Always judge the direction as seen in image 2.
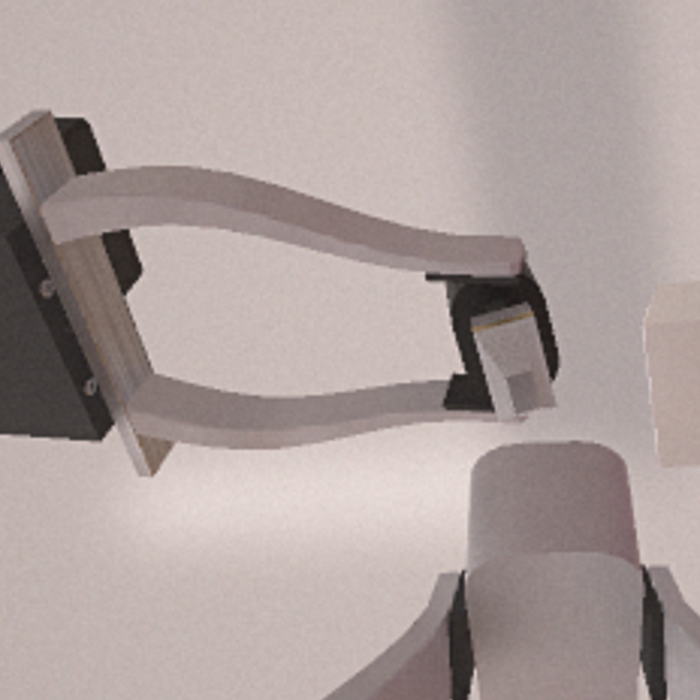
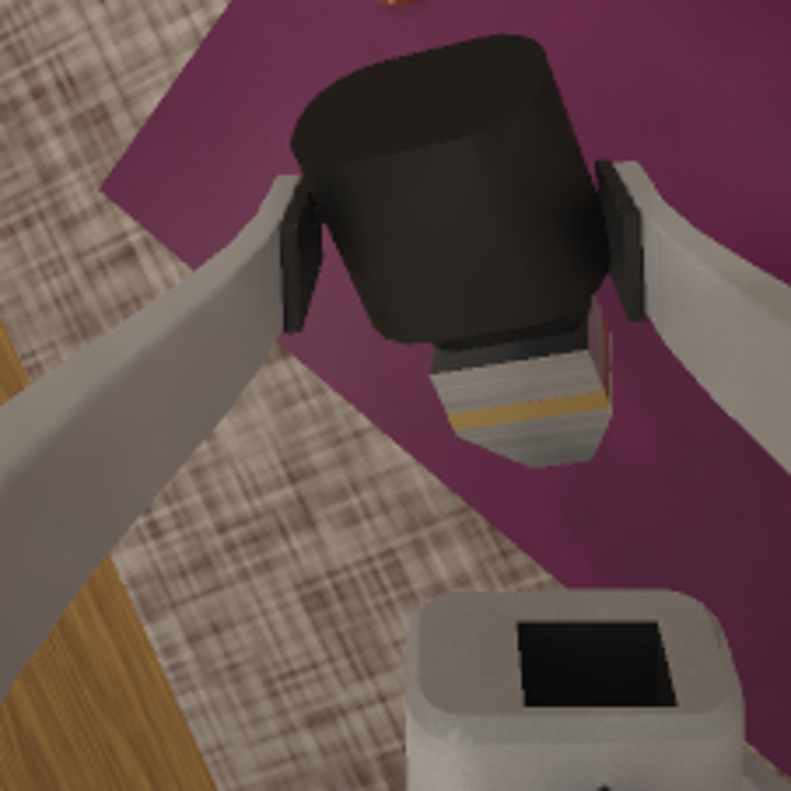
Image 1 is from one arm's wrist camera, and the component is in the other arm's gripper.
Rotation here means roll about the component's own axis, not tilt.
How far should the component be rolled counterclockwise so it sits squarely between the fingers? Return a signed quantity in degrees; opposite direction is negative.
9
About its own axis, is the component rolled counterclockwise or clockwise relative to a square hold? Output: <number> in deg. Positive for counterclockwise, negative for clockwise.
-9
